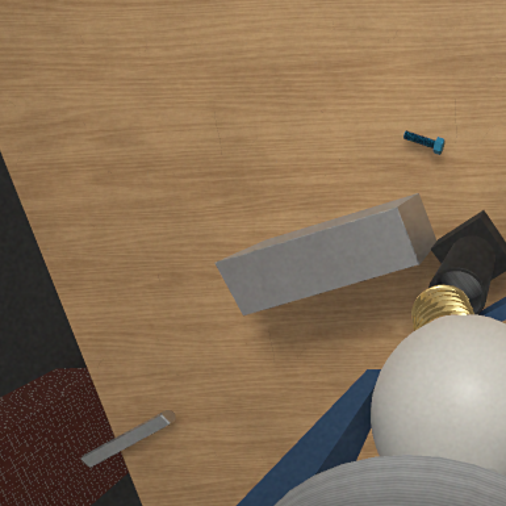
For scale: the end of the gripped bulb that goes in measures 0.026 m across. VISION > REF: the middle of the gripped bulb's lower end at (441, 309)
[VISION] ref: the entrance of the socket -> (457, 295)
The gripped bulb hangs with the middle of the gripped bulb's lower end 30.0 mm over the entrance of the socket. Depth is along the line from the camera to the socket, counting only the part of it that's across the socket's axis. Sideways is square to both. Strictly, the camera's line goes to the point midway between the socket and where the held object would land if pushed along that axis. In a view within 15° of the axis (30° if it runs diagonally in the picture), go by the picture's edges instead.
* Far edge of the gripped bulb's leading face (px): (431, 331)
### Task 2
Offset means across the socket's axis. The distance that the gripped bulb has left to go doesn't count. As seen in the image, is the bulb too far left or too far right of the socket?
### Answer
Too far left
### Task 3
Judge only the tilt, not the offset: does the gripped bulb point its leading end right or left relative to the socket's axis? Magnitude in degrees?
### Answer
19 degrees left
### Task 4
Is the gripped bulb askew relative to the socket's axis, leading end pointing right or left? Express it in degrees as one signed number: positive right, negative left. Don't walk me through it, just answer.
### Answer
-19
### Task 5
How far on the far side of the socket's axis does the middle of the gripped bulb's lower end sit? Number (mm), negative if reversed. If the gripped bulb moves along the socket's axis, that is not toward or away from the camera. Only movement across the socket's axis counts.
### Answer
-4
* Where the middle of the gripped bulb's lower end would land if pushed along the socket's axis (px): (452, 284)
